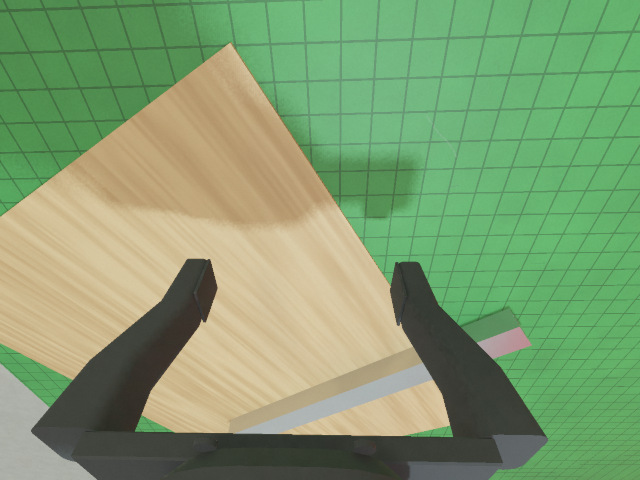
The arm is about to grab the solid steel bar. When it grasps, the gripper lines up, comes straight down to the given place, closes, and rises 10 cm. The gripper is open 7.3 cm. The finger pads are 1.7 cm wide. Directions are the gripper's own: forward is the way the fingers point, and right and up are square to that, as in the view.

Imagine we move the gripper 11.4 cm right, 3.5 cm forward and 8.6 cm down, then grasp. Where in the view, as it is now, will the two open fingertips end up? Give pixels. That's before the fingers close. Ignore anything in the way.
(427, 334) and (539, 335)

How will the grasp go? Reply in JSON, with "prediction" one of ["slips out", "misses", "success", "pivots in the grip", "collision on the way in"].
{"prediction": "pivots in the grip"}

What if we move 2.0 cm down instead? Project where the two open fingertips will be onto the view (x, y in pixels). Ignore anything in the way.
(222, 305) and (385, 308)

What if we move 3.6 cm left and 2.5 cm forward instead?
(151, 234) and (306, 237)

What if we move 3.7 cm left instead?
(124, 272) and (301, 275)
